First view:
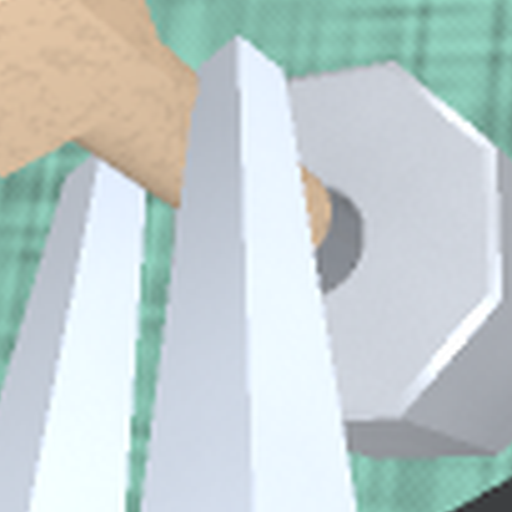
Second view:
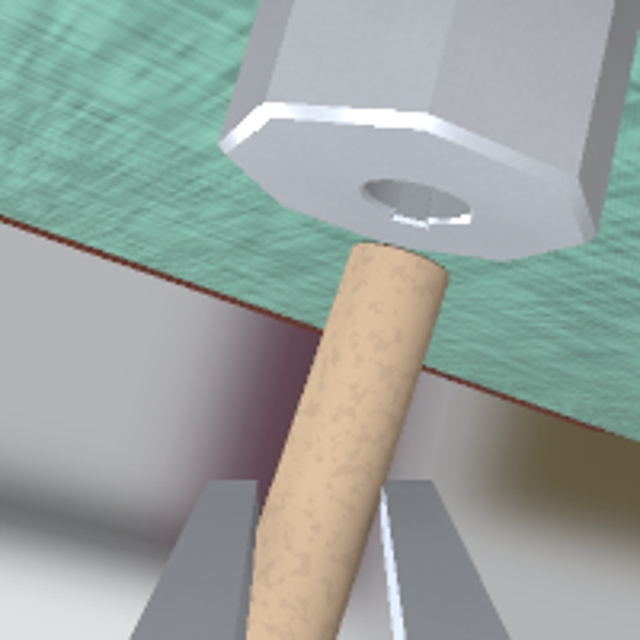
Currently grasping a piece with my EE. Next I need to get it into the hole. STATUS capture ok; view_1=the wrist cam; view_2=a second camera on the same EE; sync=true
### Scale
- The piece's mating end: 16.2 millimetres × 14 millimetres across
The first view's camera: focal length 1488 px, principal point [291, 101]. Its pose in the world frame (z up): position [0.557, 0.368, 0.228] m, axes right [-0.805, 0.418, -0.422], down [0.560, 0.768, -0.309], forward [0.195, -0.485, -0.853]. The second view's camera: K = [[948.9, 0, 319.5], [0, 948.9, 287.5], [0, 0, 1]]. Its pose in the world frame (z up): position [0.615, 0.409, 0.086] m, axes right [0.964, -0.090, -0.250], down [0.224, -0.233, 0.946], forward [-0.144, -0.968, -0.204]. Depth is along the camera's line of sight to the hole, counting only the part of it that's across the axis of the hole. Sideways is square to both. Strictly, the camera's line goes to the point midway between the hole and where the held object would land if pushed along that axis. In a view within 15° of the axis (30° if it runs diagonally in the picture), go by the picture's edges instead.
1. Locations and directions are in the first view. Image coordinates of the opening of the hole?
[310, 239]
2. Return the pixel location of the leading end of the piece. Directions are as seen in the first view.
[282, 217]
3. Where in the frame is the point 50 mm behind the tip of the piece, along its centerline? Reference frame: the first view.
[109, 85]
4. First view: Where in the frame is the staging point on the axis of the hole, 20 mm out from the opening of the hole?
[246, 203]
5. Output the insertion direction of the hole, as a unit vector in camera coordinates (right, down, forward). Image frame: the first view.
[0.42, 0.31, 0.85]
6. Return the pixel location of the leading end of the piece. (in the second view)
[401, 260]
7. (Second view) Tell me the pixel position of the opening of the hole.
[416, 203]
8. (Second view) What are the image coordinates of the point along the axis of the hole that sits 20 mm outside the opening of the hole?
[381, 342]
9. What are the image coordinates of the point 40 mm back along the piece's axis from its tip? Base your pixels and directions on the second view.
[308, 546]
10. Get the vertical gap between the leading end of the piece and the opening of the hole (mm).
8.1 mm
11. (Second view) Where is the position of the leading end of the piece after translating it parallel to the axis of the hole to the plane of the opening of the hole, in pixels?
[415, 205]
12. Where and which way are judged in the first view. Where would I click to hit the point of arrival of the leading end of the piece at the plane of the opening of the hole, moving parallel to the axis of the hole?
[307, 231]
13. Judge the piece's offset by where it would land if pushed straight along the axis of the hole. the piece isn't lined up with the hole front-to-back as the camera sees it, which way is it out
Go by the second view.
back, away from the camera
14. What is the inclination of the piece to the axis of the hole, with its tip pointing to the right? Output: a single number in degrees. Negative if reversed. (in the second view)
+4
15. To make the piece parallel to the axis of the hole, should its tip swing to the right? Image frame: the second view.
no
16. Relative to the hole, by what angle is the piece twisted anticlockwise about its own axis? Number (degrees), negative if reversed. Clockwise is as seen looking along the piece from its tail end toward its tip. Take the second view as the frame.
0
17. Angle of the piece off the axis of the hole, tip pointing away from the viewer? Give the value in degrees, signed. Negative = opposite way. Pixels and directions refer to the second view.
0
